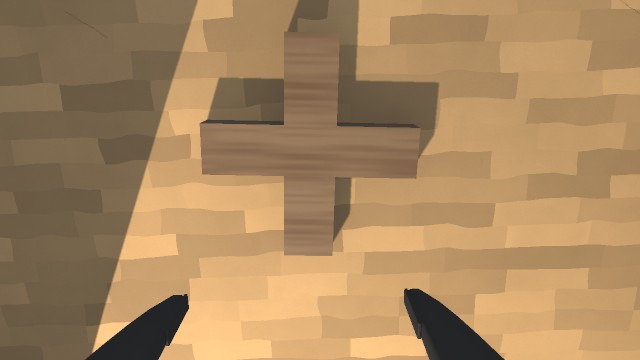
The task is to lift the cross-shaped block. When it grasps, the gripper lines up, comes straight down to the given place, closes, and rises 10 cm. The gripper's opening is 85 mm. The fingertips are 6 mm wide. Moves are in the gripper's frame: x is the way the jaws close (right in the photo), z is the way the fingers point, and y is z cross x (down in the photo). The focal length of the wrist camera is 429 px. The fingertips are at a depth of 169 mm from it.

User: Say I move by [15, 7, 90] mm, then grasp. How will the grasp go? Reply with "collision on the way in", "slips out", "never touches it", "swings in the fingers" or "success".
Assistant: success

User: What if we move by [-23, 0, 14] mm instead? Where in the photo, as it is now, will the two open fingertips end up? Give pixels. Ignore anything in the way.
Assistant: [143, 285] and [343, 280]

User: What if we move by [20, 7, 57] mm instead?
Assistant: [258, 255] and [419, 251]
